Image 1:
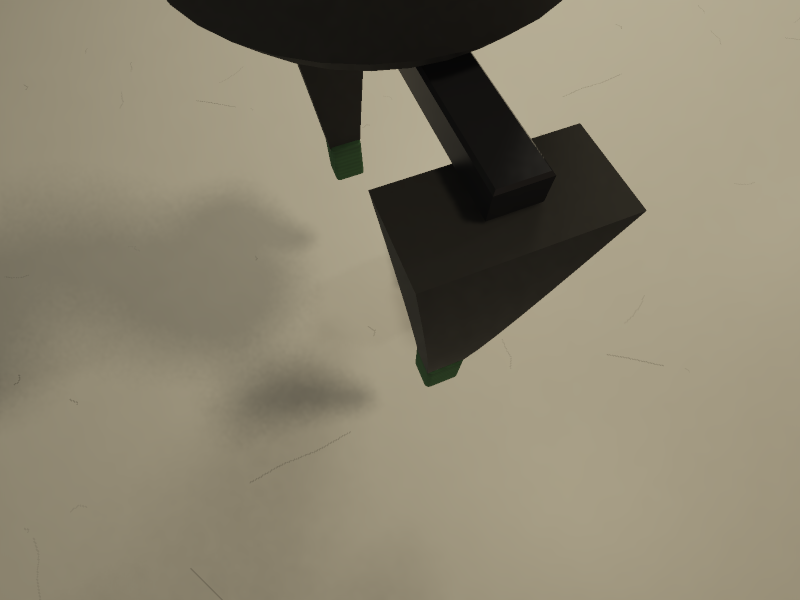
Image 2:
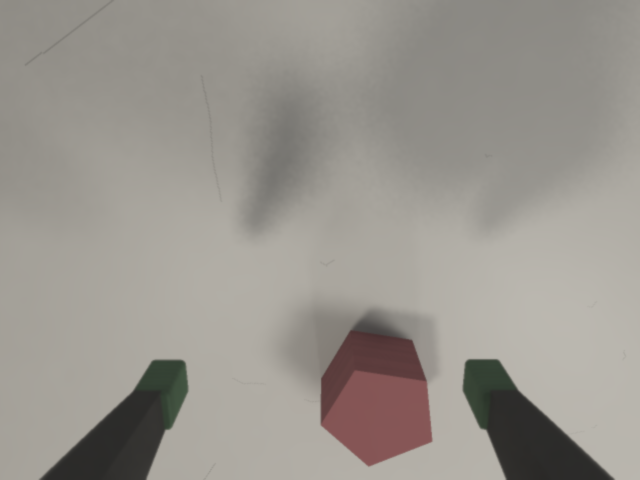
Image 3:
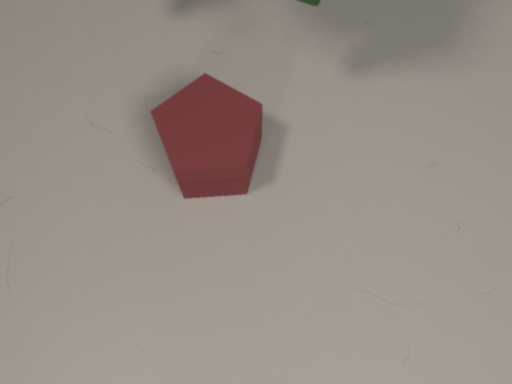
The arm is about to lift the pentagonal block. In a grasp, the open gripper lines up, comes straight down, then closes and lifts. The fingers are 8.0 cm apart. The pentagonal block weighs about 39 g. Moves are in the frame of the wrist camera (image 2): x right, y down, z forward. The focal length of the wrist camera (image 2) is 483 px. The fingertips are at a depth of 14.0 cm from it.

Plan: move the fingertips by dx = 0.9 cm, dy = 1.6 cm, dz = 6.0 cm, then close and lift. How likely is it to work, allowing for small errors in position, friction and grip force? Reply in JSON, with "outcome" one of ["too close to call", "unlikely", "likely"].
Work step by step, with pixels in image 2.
Open fingertips: (249, 374) and (442, 374)
Their height above the table: 1.8 cm
Way in: clear.
The fingers overlap it by 1.4 cm from their tips.
Width at the pads: 3.5 cm
Once gripped, the pads press on it about 20° from head-on.
Weight: about 39 g
Center of mass: (376, 393), 1.0 cm horizontally from the middle of where it's gripped
The pads can hold that.
Answer: {"outcome": "likely"}

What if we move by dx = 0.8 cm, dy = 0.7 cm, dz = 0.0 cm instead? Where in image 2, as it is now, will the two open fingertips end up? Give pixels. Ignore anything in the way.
(214, 401) and (489, 400)

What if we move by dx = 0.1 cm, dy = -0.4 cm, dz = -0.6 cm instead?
(183, 369) and (472, 369)
